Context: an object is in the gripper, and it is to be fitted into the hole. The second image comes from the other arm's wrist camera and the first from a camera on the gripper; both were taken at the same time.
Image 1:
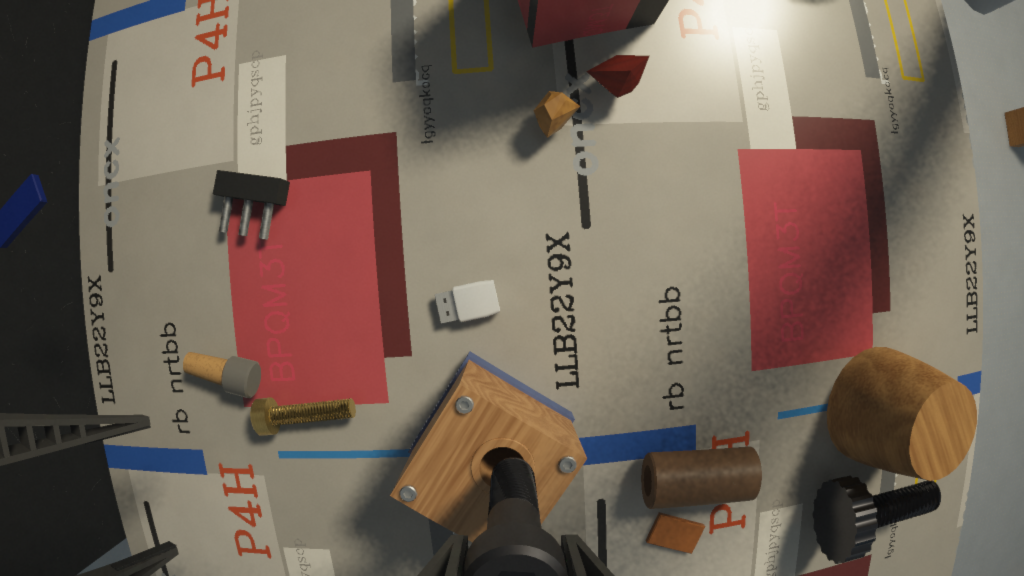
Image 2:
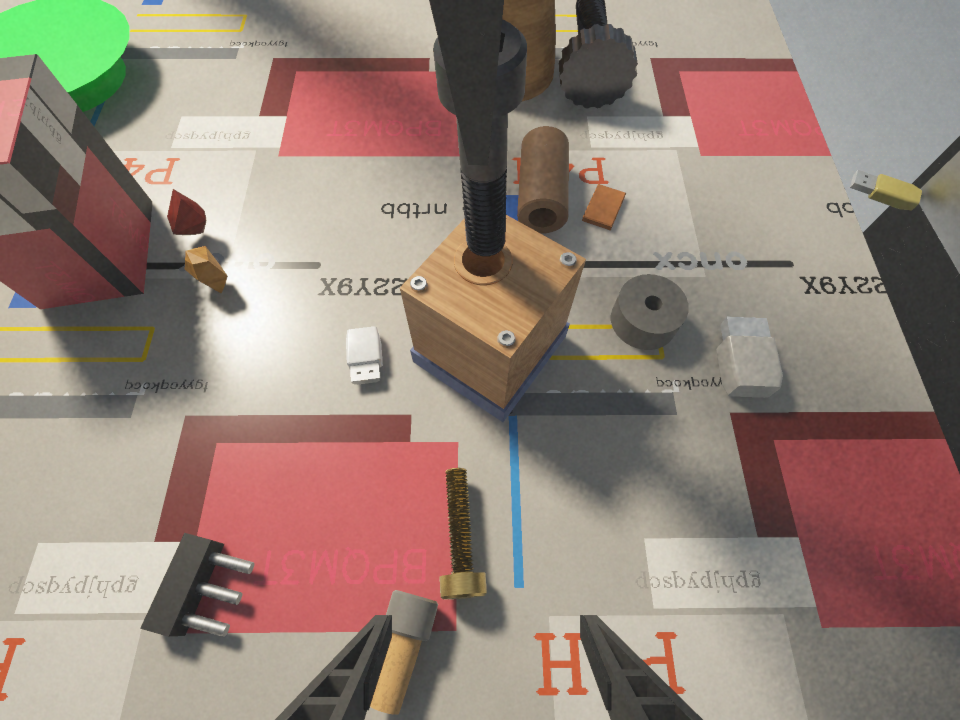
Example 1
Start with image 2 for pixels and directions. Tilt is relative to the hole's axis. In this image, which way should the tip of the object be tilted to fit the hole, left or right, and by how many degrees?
Left, 2 degrees

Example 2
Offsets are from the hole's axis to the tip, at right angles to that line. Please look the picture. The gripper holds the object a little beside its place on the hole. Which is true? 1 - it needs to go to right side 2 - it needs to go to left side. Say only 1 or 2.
2

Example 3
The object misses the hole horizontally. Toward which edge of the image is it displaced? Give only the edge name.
right

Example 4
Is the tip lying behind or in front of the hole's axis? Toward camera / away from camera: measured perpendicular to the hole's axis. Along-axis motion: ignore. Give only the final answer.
Behind
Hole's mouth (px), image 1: (502, 468)
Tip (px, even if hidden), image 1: (512, 476)
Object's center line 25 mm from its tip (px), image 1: (513, 502)
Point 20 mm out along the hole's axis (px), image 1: (502, 489)
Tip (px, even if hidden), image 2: (485, 241)
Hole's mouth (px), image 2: (483, 259)
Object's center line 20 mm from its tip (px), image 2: (484, 207)
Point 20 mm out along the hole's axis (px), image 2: (483, 226)
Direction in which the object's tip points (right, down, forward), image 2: [0.03, 0.43, 0.90]
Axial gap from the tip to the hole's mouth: 6.6 mm
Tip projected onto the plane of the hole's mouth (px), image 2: (485, 251)
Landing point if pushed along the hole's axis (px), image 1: (512, 470)

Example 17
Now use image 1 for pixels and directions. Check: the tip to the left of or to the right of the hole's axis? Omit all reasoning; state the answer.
Right

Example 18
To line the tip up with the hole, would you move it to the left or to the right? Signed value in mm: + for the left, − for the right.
3.7
